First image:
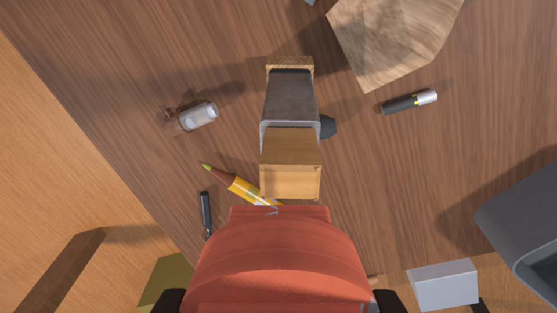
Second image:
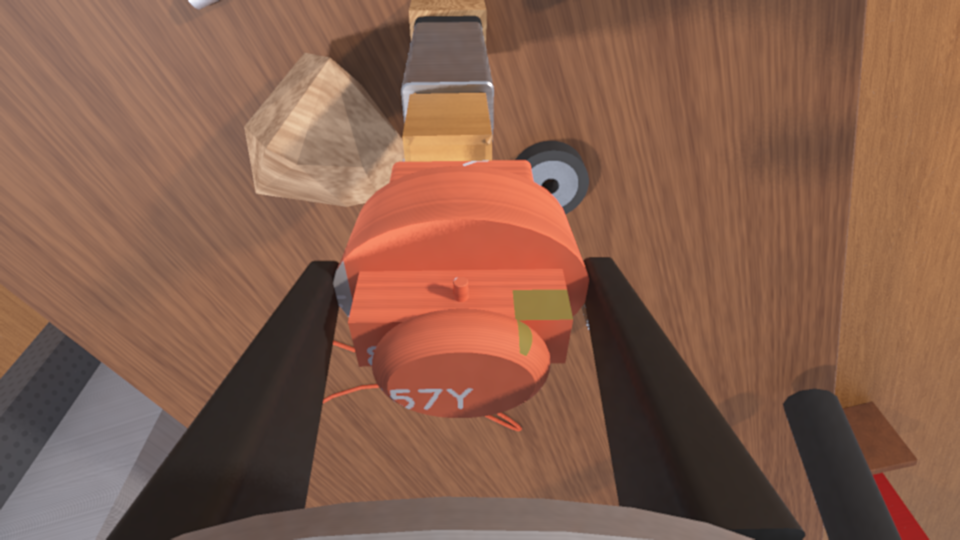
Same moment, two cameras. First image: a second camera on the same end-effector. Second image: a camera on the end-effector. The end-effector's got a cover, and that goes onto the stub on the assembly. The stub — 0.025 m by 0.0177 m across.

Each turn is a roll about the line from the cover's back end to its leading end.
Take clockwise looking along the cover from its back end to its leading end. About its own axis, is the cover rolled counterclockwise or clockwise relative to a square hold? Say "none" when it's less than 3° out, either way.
none
